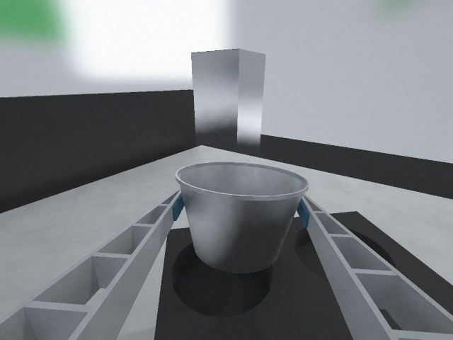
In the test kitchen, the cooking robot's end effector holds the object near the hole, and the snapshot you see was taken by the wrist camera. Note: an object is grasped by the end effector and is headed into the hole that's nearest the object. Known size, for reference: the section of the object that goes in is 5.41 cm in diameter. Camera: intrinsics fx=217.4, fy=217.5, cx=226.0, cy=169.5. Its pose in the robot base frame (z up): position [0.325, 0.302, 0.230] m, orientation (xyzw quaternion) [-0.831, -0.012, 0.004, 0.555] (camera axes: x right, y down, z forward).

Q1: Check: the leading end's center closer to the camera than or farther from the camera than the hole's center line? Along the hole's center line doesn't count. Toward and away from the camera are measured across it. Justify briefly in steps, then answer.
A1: Leading end at (236, 244), hole at (222, 266)
Gap along the axis ≈ 12.3 mm
Pushed straight in, it lands at (235, 259)
Its miss has a component of 7.9 px farther from the camera
Scale that way ≈ 1.18 px/mm
Offset = 7.9 / 1.18 = 6.7 mm
=> Farther

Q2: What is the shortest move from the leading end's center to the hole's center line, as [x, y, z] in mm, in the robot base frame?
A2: [-8.6, -6.7, 0.0]

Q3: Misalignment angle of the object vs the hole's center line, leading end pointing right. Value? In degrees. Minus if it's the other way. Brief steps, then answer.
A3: Leading end at (236, 244)
30 mm back along its center line: (239, 201)
If it were straight, that would be at (237, 205)
The difference has a component of 2.3 px right
At about 1.65 px/mm, that's 2.3 / 1.65 = 1.4 mm
Its tail end leans asin(1.4 / 30) = 3° that way, so its leading end points left
=> -3

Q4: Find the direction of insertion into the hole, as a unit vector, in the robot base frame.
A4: [0.00, 0.00, -1.00]

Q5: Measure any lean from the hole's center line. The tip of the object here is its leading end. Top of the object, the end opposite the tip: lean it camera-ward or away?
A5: Camera-ward

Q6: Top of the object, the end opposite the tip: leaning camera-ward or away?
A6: Away

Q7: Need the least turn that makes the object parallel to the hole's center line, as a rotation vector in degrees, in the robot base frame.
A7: [10, -3, 0]
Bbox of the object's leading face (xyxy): [194, 225, 278, 273]
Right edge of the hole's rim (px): (272, 268)
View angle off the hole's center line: 43°
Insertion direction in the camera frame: [-0.01, 0.92, 0.38]
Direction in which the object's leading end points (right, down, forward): [-0.06, 0.97, 0.22]
